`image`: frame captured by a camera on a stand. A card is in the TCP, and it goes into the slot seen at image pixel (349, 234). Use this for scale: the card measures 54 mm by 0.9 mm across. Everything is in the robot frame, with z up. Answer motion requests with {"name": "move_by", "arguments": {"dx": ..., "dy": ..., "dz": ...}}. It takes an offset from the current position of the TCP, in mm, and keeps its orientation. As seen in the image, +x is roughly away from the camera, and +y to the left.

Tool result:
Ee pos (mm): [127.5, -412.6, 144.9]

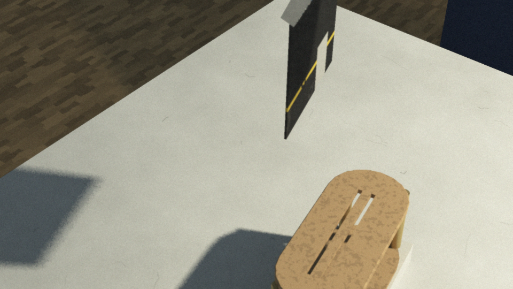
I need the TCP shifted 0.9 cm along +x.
{"name": "move_by", "arguments": {"dx": 9.0, "dy": 0.0, "dz": 0.0}}
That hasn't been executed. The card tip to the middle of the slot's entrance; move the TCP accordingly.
{"name": "move_by", "arguments": {"dx": -37.0, "dy": -16.7, "dz": -41.1}}
